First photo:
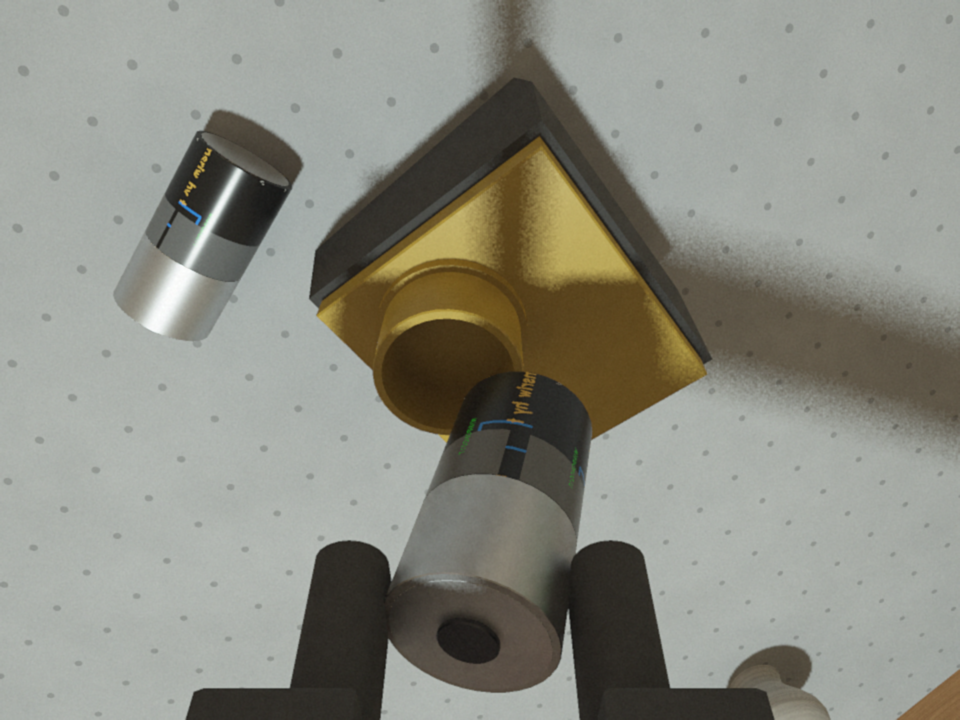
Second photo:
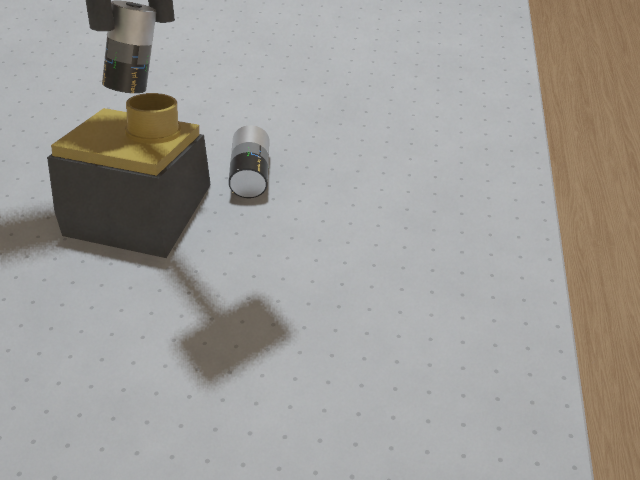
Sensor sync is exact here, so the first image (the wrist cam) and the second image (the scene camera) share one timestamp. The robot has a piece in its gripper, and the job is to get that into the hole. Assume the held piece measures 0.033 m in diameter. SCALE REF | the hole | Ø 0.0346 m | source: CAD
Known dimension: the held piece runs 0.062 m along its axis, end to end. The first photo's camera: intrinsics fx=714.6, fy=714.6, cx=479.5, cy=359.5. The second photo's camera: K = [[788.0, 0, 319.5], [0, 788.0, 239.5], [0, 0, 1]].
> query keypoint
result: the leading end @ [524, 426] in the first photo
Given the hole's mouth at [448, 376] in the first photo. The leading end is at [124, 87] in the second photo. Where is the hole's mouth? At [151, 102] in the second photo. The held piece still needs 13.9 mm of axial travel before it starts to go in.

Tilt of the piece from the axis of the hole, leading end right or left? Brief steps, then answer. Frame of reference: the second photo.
Leading end at [124, 87]
50 mm back along its center line: [132, 21]
If it were straight, that would be at [119, 21]
The difference has a component of 12.7 px right
At about 1.41 px/mm, that's 12.7 / 1.41 = 9.0 mm
Its rear end leans asin(9.0 / 50) = 10° that way, so its leading end points left
So: Left
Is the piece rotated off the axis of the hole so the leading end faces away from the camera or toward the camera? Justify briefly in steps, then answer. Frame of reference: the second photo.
If it were straight, the piece would be seen about 69° from end-on
It's seen about 75° from end-on
Its rear end leans 75 - 69 = 6° away from the camera, so its leading end points toward the camera
So: Toward
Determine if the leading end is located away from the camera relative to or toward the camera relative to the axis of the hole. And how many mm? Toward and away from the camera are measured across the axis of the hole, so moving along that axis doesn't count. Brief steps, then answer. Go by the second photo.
The second photo: leading end at [124, 87], hole at [151, 102]
The first photo: leading end at [524, 426], hole at [448, 376]
Let g be the gap along the axis, d the offset away from the second photo's camera, and s the offset to the right in the second photo
s ≈ -19.9 mm
In the second photo it looks 11.6 mm out along the axis: 0.93 g + 0.37 d + 0.01 s = 11.6
In the first photo it looks 10.6 mm out along the axis: 0.56 g + 0.79 d - 0.26 s = 10.6
Solving: g = 13.9 mm, d = -3.0 mm
So: 3.0 mm toward
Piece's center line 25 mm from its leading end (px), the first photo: [506, 496]
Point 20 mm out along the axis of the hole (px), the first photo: [444, 423]
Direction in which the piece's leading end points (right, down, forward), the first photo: [0.21, -0.54, 0.81]
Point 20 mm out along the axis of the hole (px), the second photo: [150, 77]
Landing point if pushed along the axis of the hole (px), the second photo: [125, 104]
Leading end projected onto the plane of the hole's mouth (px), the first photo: [522, 393]
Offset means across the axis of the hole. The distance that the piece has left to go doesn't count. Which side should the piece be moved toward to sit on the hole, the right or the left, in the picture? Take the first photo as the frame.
left
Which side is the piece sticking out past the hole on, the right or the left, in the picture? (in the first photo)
right
